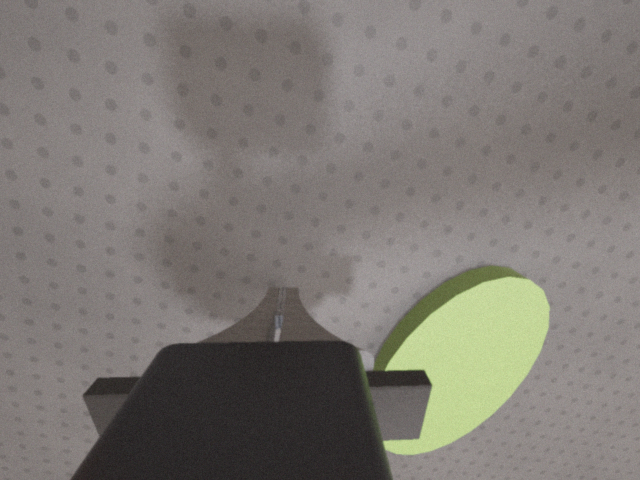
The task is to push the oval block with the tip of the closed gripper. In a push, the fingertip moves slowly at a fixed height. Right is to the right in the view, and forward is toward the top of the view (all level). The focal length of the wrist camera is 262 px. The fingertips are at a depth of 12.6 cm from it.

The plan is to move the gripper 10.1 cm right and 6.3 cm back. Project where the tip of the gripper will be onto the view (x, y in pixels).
(462, 379)

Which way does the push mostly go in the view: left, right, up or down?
right

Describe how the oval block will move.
It slides along with almost no turn.

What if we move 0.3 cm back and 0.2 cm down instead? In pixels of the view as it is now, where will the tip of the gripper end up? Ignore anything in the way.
(284, 296)

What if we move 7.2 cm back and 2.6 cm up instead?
(287, 448)
